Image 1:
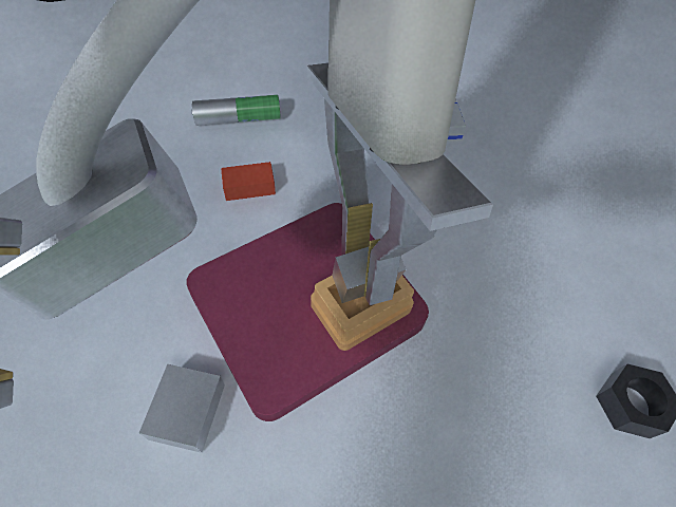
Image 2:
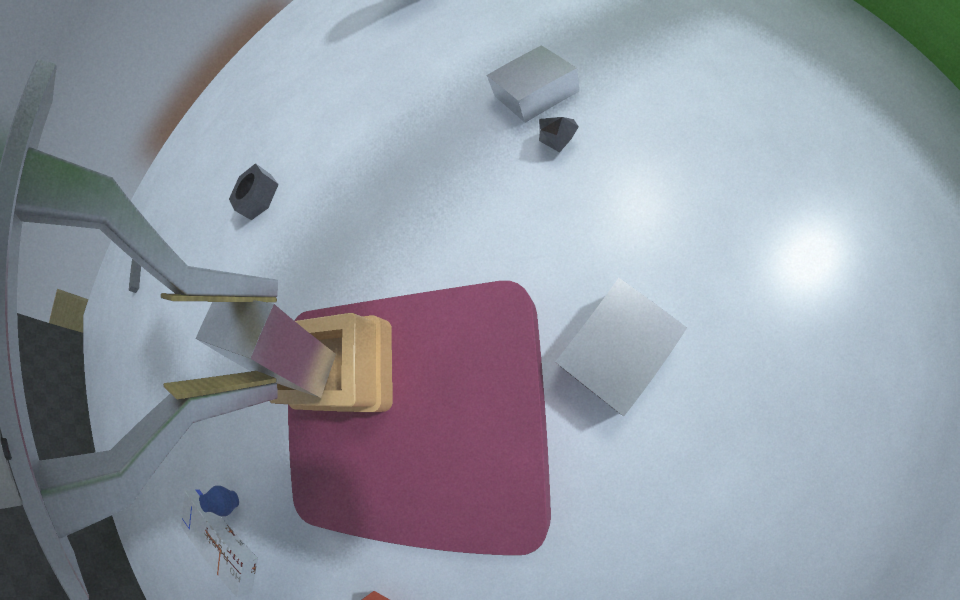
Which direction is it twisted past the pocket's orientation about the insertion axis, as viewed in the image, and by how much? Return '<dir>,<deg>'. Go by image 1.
clockwise,12
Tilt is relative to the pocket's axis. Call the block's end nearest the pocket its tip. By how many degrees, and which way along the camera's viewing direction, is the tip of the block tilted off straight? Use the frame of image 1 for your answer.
16° away from the camera
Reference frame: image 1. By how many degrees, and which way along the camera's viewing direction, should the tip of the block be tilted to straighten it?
16° toward the camera
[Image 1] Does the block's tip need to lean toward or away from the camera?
It needs to lean toward the camera.
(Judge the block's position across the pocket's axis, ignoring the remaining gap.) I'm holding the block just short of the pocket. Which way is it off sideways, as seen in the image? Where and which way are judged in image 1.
Left.
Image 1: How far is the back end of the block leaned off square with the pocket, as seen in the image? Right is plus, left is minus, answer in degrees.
4°
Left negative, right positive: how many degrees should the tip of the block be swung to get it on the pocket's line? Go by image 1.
4°
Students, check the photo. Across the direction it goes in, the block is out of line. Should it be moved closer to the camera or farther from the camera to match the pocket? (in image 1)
Closer
